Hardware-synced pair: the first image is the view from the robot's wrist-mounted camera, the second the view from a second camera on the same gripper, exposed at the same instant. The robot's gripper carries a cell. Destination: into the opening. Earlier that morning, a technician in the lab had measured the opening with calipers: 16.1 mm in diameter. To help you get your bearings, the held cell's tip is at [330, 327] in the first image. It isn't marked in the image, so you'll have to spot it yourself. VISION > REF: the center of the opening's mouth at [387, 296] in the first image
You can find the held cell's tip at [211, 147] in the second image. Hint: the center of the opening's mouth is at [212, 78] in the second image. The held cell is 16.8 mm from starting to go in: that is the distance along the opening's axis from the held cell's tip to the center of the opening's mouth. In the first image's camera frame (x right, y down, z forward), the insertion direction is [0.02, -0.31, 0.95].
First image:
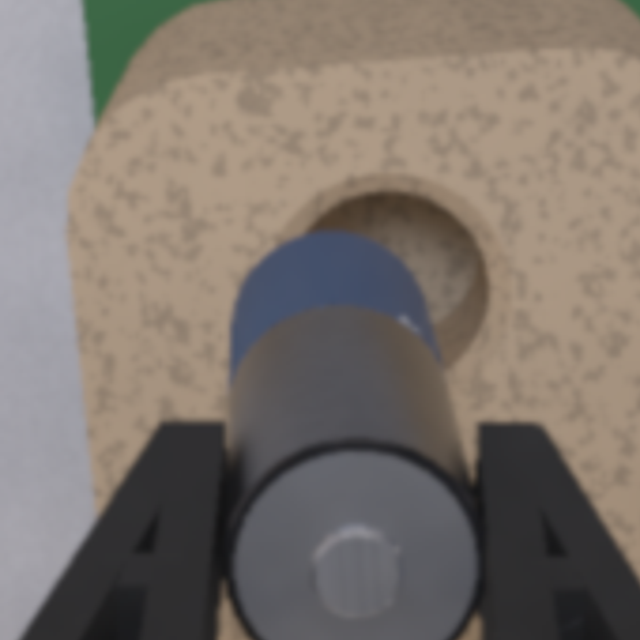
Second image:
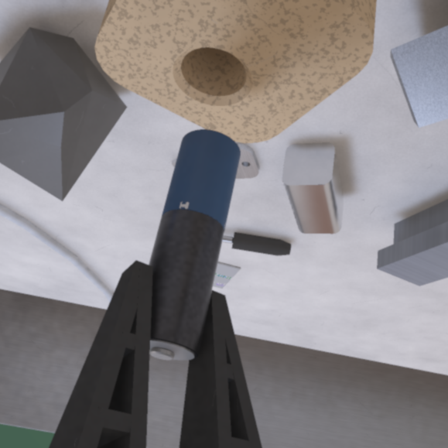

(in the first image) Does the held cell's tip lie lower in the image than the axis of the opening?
No
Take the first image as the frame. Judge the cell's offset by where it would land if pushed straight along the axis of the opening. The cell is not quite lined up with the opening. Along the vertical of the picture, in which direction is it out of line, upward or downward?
Upward
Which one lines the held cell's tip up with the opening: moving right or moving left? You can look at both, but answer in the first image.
Right
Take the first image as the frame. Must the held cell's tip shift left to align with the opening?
No
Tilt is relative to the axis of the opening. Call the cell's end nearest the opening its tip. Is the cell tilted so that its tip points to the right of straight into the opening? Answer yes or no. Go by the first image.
no
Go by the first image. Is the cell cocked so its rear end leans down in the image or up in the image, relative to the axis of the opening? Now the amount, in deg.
0°
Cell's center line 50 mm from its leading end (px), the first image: [355, 567]
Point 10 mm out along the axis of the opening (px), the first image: [388, 328]
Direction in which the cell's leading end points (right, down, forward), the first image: [-0.02, -0.32, 0.95]
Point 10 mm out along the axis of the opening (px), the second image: [205, 112]
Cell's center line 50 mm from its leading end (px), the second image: [162, 350]
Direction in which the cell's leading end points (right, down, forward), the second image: [0.18, -0.91, 0.38]
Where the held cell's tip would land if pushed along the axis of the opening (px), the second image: [222, 91]
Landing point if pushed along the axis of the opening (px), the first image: [332, 272]
